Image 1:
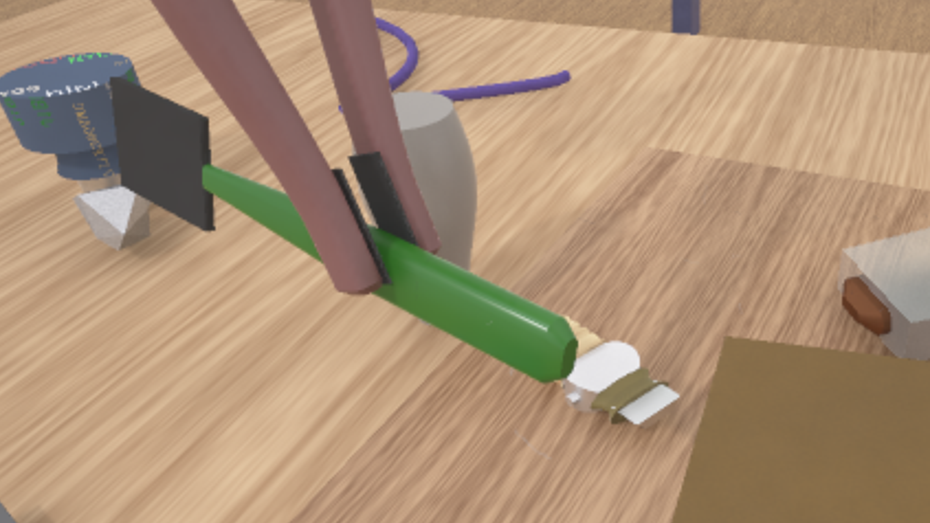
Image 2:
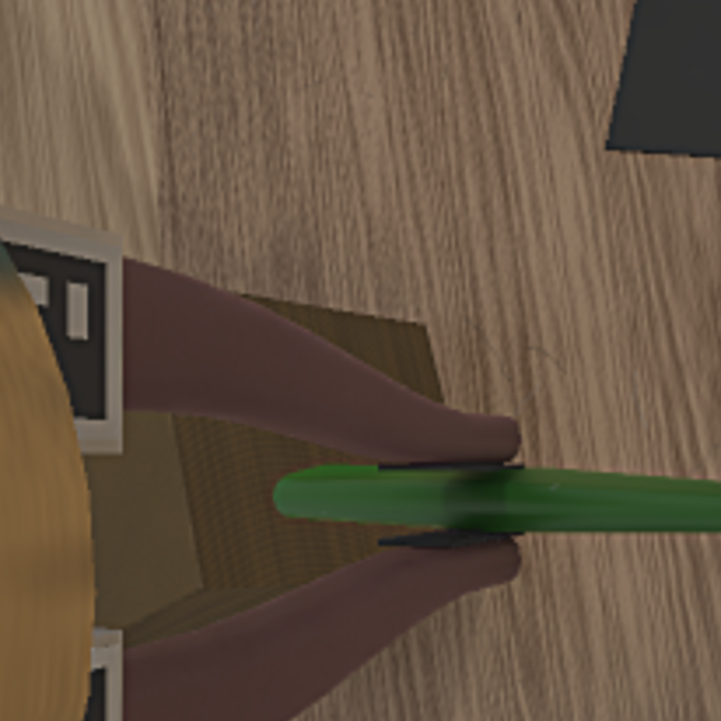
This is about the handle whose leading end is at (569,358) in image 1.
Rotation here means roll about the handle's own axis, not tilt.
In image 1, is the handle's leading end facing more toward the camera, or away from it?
Toward
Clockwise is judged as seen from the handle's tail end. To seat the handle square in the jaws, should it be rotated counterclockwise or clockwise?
Clockwise
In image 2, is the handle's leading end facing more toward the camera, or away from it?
Away
